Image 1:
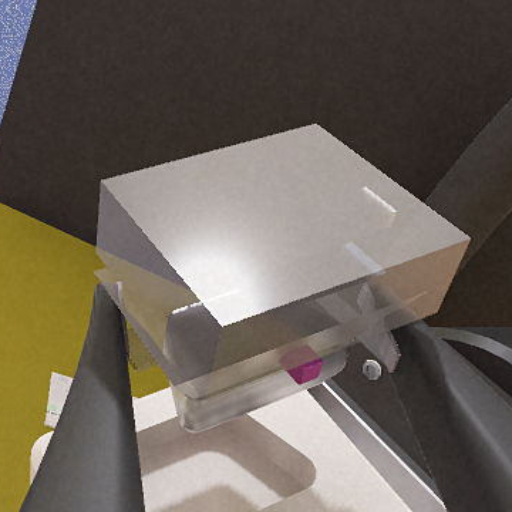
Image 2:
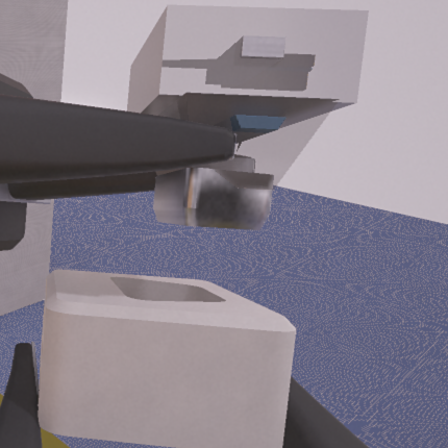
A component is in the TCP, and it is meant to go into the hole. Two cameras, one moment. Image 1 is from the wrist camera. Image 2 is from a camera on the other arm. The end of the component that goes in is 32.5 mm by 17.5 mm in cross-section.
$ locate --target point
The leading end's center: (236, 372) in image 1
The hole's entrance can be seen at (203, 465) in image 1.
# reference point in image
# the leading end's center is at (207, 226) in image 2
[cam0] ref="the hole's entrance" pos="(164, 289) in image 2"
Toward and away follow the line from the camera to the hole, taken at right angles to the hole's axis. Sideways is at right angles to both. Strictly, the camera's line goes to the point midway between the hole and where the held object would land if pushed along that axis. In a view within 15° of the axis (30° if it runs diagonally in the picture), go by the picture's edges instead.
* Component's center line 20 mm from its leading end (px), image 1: (256, 291)
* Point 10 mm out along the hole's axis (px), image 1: (211, 432)
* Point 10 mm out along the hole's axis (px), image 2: (168, 245)
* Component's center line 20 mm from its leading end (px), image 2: (217, 128)
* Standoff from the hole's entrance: 15.1 mm
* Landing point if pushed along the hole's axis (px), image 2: (200, 297)
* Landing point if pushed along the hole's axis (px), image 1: (223, 424)
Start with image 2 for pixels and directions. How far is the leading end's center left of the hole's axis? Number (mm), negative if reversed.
-7.5
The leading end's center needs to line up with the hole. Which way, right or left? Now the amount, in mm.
7.5 mm left
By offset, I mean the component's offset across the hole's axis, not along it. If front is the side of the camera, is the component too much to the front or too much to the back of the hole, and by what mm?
Too much to the front, 6.4 mm.
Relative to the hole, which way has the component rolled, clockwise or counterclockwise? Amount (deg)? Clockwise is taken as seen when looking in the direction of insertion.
0°
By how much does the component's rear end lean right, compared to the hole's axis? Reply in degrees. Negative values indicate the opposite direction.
0
